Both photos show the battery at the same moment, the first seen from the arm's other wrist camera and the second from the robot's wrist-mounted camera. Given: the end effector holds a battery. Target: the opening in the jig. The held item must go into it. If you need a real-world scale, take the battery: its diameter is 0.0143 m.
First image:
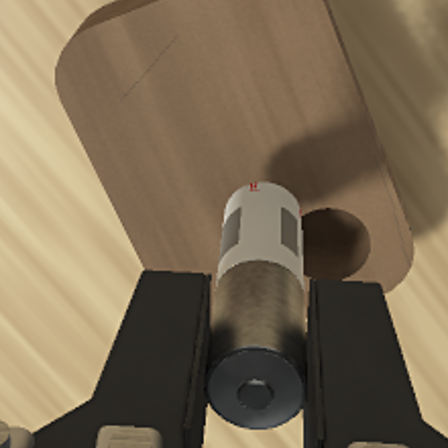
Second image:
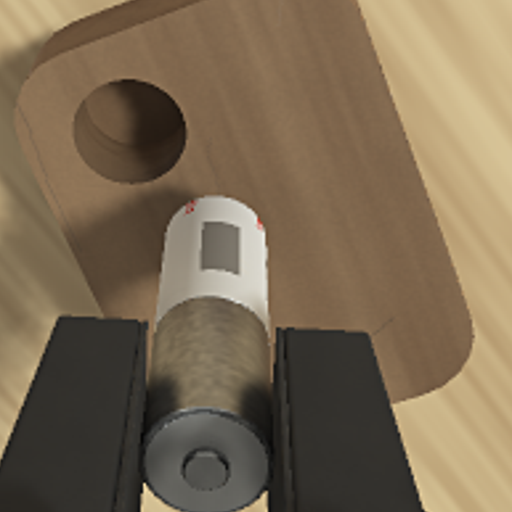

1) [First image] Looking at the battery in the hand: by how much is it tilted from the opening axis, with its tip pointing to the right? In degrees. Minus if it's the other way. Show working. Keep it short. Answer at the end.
Tip at (262, 215)
50 mm back along its center line: (255, 390)
If it were straight, that would be at (255, 390)
The difference has a component of 0.0 px to the right
At about 7.33 px/mm, that's 0.0 / 7.33 = 0.0 mm
Its back end leans asin(0.0 / 50) = 0° that way
Answer: 0

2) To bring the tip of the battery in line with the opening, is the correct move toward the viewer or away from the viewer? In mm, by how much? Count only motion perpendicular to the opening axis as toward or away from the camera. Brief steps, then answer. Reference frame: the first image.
The first image: tip at (262, 215), opening at (328, 245)
The second image: tip at (215, 239), opening at (129, 132)
Let g be the gap along the axis, d the offset away from the first image's camera, and s the offset to the right in the first image
s ≈ -12.5 mm
In the first image it looks -6.4 mm out along the axis: 0.5 g + 0.86 d + 0.06 s = -6.4
In the second image it looks 12.4 mm out along the axis: 0.4 g - 0.88 d + 0.24 s = 12.4
Solving: g = 10.6 mm, d = -12.7 mm
Answer: away, 12.7 mm
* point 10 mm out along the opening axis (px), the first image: (330, 271)
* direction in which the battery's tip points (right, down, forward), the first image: [0.08, -0.38, 0.92]
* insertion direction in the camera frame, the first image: [0.08, -0.38, 0.92]
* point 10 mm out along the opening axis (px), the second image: (123, 160)
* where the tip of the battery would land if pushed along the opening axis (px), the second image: (216, 207)
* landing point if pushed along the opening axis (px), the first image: (263, 190)

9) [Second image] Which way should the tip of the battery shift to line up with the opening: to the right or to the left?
left

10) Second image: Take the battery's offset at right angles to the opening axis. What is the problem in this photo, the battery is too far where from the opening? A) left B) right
B
